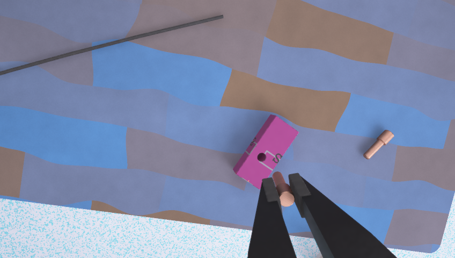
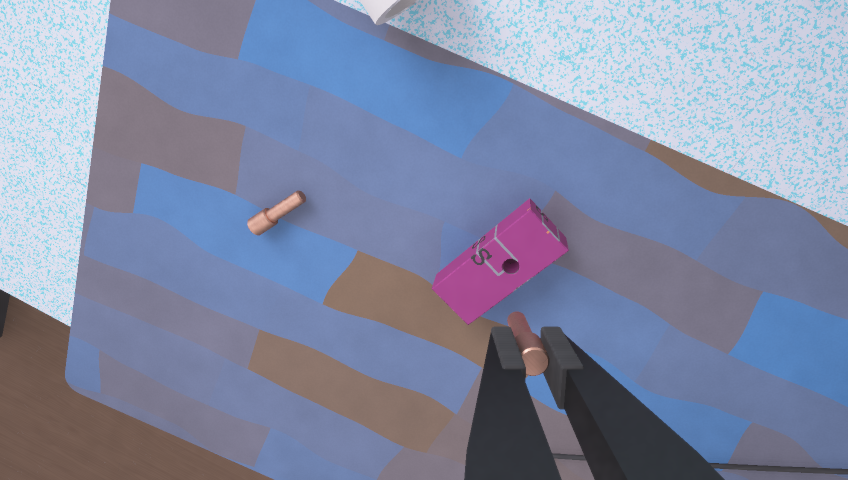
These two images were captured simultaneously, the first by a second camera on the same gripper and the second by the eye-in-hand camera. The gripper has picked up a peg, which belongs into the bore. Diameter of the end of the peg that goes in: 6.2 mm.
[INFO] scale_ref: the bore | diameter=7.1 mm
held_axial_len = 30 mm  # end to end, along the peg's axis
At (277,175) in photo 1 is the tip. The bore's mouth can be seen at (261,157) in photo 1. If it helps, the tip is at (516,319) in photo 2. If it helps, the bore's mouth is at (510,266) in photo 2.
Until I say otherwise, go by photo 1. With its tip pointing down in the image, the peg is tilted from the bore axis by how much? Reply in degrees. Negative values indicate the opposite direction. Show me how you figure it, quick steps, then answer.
Tip at (277,175)
30 mm back along its center line: (286,199)
If it were straight, that would be at (294,191)
The difference has a component of 8.3 px down in the image
At about 1.83 px/mm, that's 8.3 / 1.83 = 4.5 mm
Its rear end leans asin(4.5 / 30) = 9° that way, so its tip points up in the image
Answer: -9

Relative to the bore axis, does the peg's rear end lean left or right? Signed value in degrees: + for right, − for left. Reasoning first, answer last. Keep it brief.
Tip at (277,175)
30 mm back along its center line: (286,199)
If it were straight, that would be at (294,191)
The difference has a component of 7.6 px left
At about 1.81 px/mm, that's 7.6 / 1.81 = 4.2 mm
Its rear end leans asin(4.2 / 30) = 8° that way, so its tip points right
Answer: -8

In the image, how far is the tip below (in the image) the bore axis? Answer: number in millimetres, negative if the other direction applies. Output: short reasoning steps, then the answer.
Tip at (277,175), bore at (261,157)
Gap along the axis ≈ 45.1 mm
Pushed straight in, it lands at (259,159)
Its miss has a component of 2.6 px down in the image
Scale that way ≈ 1.25 px/mm
Offset = 2.6 / 1.25 = 2.1 mm
Answer: 2.1

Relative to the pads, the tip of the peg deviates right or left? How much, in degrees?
0°
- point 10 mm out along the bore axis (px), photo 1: (265,160)
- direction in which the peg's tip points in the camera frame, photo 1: [0.00, -0.26, 0.96]
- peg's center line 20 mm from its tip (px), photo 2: (527,346)
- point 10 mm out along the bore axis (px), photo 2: (510,277)
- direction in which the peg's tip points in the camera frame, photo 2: [0.00, -0.26, 0.96]
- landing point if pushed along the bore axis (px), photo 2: (516,263)
